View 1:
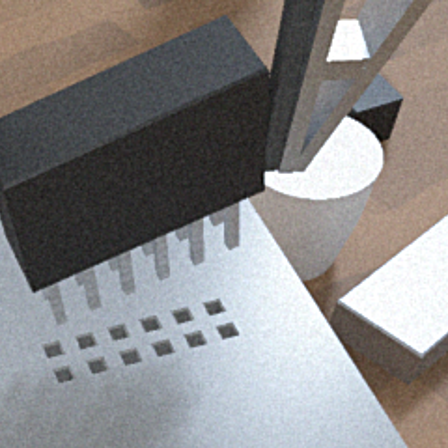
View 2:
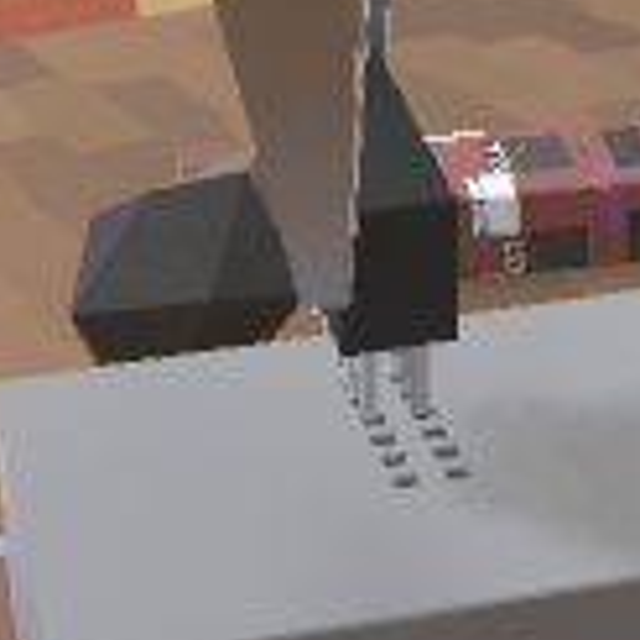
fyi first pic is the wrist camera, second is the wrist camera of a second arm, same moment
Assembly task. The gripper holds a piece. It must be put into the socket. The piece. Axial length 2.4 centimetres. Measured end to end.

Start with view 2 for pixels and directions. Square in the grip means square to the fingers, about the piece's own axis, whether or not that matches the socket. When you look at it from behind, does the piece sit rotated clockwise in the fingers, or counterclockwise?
counterclockwise

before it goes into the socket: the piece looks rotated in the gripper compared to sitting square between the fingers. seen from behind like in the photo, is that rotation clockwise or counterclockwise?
counterclockwise

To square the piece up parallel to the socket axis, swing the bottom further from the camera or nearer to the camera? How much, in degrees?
nearer, 10°

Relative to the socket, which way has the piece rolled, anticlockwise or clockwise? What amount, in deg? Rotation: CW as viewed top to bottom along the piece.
anticlockwise, 1°

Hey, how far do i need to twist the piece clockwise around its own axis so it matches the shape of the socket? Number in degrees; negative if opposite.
1

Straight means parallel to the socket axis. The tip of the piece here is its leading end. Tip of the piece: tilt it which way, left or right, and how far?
2° to the right

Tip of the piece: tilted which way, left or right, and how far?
2° to the left

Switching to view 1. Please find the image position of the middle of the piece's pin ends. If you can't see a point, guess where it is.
(138, 270)

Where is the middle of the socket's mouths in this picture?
(140, 340)

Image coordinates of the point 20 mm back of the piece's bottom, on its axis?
(120, 132)

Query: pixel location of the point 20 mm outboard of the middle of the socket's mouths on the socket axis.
(151, 214)

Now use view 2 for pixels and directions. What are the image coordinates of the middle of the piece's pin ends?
(364, 343)

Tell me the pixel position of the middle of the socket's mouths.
(405, 425)

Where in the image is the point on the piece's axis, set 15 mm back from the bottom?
(361, 209)

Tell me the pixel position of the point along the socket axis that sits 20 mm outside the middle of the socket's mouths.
(393, 234)

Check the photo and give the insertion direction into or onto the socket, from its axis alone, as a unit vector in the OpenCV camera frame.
[0.05, 0.97, 0.25]

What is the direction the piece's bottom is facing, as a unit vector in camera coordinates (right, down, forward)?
[-0.01, 0.91, 0.42]

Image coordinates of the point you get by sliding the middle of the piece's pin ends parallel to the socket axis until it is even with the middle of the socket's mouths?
(369, 429)

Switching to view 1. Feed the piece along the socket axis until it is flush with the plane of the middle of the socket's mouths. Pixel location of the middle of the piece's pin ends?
(134, 322)

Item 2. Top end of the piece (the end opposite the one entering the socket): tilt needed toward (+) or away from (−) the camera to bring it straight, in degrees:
-5°

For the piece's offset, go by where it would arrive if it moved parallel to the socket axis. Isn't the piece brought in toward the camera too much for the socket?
No

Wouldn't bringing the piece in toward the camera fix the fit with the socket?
Yes

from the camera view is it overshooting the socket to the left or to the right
to the left

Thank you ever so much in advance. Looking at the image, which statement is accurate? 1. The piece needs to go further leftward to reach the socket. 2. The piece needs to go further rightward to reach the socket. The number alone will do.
2
